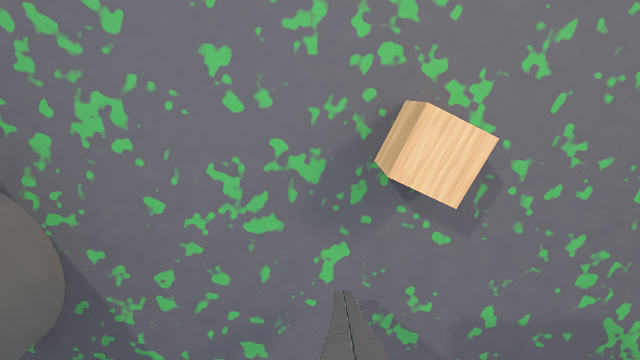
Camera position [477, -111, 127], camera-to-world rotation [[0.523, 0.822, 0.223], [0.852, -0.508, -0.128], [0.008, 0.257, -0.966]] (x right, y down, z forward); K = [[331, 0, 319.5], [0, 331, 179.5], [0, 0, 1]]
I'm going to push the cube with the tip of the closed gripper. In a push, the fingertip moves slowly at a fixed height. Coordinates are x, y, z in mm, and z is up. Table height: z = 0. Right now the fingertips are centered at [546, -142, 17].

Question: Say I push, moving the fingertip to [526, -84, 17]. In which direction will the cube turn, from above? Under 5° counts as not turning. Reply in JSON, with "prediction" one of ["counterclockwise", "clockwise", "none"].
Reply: {"prediction": "counterclockwise"}
